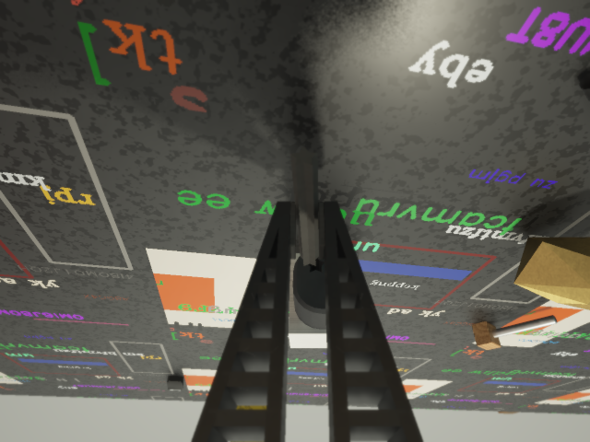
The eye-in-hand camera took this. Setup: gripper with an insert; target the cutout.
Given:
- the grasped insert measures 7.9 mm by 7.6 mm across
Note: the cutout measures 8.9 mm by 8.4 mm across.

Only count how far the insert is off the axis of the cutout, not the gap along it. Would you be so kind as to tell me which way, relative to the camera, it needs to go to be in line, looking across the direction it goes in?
Away from the camera

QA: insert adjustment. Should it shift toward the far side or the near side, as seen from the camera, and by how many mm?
Far side, 2.3 mm

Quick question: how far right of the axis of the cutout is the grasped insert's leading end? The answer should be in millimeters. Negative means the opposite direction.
-2.7
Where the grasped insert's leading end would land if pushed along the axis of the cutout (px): (309, 269)
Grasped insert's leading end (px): (309, 258)
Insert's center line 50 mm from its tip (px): (305, 177)
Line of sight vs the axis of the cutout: 28°
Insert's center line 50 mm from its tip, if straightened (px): (310, 178)
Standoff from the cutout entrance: 9.2 mm

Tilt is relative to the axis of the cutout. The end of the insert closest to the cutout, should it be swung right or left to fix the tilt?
It should be swung left.

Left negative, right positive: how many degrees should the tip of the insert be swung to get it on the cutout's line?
-2°
